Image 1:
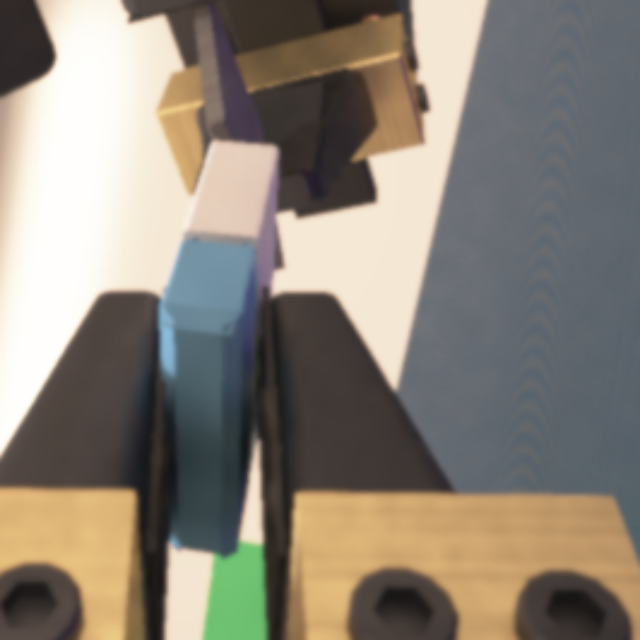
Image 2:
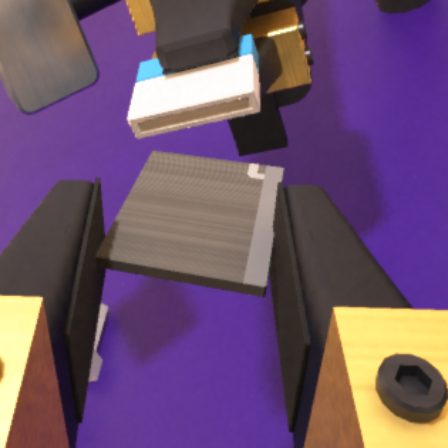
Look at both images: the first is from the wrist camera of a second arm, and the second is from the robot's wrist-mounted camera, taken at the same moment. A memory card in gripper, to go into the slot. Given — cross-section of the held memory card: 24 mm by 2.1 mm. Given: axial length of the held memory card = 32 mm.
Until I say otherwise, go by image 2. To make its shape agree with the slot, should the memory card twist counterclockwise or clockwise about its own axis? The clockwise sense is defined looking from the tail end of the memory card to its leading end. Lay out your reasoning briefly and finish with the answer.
Across its leading end, its midline runs from (152, 154) to (283, 172)
Matched to the slot, that would run from (156, 172) to (281, 153)
So it's rolled about 19° clockwise
Final answer: Counterclockwise
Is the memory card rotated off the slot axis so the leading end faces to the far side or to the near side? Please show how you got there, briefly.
Leading end at (216, 163)
30 mm back along its center line: (180, 267)
If it were straight, that would be at (210, 302)
The difference has a component of 26.2 px to the near side
At about 4.46 px/mm, that's 26.2 / 4.46 = 5.9 mm
Its tail end leans asin(5.9 / 30) = 11° that way, so its leading end points to the far side
Final answer: Far side
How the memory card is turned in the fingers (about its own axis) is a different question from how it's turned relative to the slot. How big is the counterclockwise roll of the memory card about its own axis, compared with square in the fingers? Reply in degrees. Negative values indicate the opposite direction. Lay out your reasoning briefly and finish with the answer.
Across its leading end, its midline runs from (152, 154) to (283, 172)
Square in the fingers, that would run from (152, 155) to (283, 171)
So it's rolled about 1° clockwise
Final answer: -1
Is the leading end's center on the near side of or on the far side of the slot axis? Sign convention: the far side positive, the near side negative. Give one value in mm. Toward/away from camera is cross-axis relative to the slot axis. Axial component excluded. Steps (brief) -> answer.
Image 2: leading end at (216, 163), slot at (192, 116)
Image 1: leading end at (248, 202), slot at (243, 262)
Let g be the gap along the axis, d the offset away from image 2's camera, and s the offset to the right in image 2
s ≈ 5.3 mm
In image 2 it looks 8.1 mm out along the axis: 0.61 g + 0.79 d - 0.03 s = 8.1
In image 1 it looks -1.0 mm across the axis (right is positive): 0.86 d + 0.5 s = -1.0
Solving: g = 19.0 mm, d = -4.2 mm
Final answer: -4.2
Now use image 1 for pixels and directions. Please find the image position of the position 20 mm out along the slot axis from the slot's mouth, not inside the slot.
(269, 152)
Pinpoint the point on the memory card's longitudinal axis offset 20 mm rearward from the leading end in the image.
(233, 104)
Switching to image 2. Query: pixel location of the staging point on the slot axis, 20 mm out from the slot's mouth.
(186, 181)
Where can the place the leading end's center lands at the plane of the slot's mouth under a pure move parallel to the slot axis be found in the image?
(219, 101)
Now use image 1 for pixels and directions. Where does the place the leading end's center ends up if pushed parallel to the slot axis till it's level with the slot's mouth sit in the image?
(221, 310)
